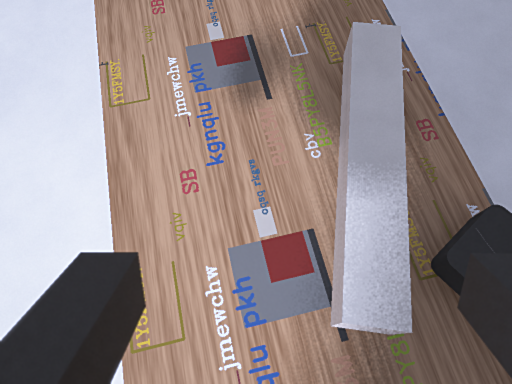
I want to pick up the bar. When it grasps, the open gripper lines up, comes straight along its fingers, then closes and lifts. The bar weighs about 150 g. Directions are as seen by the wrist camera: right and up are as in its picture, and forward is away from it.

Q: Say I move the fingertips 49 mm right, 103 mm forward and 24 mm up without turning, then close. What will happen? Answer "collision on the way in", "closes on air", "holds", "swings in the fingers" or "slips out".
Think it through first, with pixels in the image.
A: Open fingertips: [295, 187] and [441, 187]
Their height above the table: 26 mm
Way in: clear.
The fingers overlap it by 12 mm from their tips.
Width at the pads: 32 mm
Once gripped, the pads press on it about 10° from head-on.
Weight: about 150 g
Center of mass: [369, 159]
The pads can hold that.
Answer: holds
